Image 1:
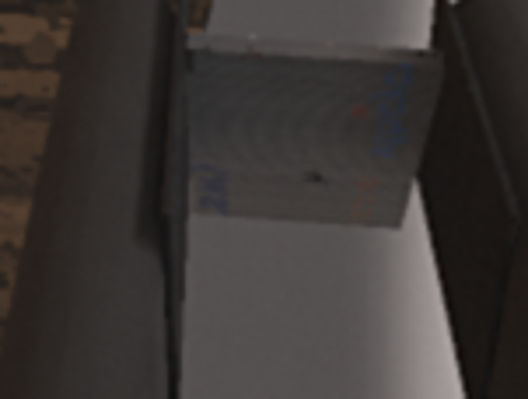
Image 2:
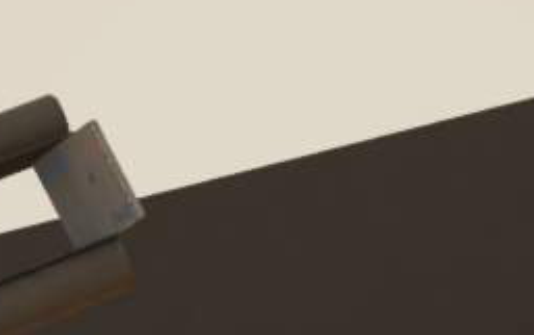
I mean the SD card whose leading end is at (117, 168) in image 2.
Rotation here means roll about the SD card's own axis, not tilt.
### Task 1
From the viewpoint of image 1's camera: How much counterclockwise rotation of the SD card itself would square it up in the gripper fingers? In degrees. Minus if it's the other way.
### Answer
5

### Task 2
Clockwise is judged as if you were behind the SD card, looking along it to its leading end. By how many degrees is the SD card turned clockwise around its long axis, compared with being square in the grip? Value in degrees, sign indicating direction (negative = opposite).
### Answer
5

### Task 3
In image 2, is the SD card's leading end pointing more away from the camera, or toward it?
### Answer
Toward

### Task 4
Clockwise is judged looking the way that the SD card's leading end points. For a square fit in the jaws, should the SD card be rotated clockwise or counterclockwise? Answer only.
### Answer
Counterclockwise
